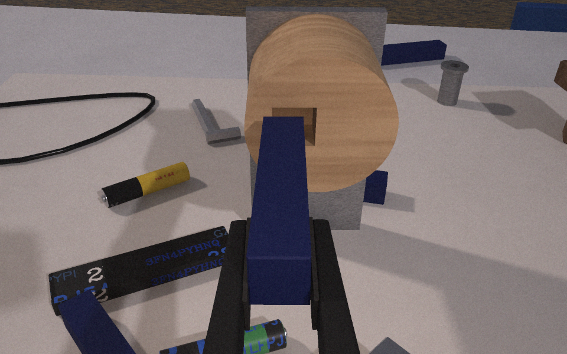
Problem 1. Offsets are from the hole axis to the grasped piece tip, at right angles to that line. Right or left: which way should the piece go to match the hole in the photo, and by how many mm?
Right, 3 mm
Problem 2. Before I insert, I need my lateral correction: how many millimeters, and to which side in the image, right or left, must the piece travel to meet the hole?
3 mm, right
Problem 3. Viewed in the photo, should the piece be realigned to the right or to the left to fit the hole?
Right
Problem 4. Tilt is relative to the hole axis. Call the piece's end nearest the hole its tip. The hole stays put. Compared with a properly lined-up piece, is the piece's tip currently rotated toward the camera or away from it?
The tip is rotated 6° away from the camera.
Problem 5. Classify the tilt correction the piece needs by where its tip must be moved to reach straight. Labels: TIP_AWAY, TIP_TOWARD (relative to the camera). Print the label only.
TIP_TOWARD
